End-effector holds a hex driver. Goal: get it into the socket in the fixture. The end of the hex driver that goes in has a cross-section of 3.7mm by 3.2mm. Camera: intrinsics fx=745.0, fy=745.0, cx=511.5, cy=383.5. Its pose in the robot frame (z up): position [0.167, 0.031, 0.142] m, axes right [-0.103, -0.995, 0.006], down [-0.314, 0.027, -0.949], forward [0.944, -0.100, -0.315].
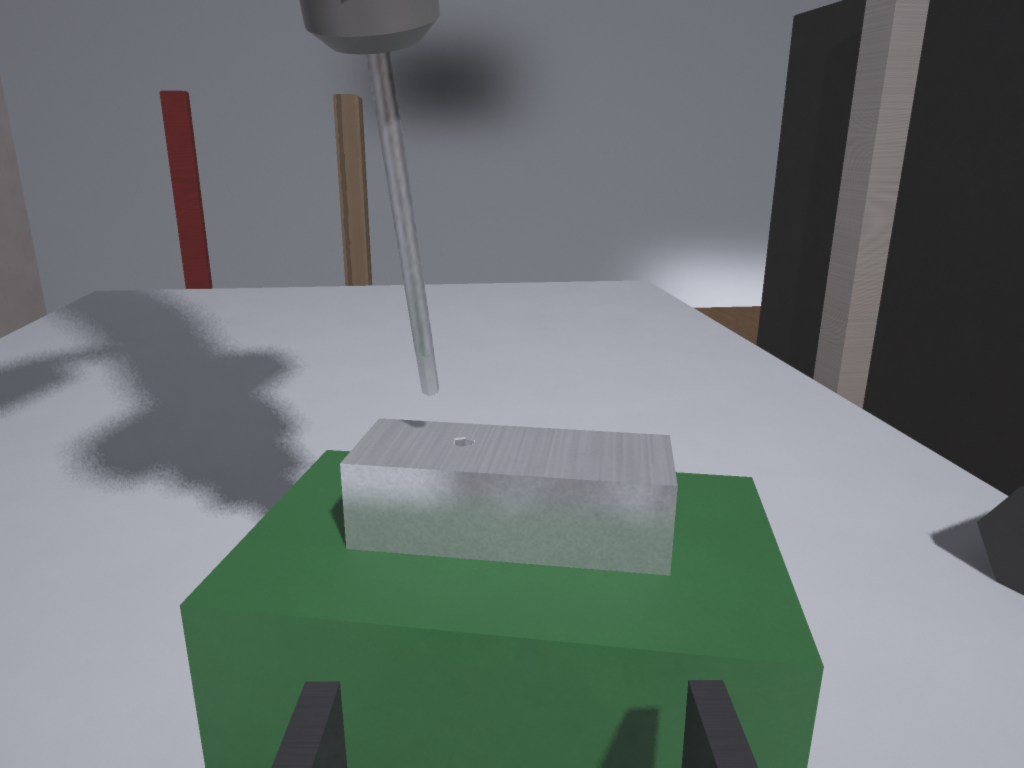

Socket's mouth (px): x=463, y=441
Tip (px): x=430, y=390
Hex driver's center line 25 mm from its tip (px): x=413, y=282
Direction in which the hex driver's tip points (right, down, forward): [0.05, 0.78, 0.62]
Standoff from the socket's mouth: 10.9 mm
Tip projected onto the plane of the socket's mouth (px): x=432, y=441
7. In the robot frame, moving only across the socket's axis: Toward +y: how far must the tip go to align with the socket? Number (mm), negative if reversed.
-6.3
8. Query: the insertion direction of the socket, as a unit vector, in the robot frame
[0.00, 0.00, -1.00]
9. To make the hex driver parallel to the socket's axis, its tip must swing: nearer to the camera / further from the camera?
Nearer
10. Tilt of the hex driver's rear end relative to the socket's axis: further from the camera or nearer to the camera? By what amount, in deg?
Nearer, 19.5°
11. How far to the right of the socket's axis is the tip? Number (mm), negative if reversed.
-6.3
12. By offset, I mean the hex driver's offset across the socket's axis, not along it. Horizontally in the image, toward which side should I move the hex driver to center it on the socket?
The right.
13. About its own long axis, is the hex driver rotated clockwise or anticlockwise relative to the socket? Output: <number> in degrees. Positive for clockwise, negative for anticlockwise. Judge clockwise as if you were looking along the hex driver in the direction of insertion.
-2.6
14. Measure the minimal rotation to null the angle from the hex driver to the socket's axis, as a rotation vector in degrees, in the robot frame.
[5, 19, 0]
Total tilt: 20.2°
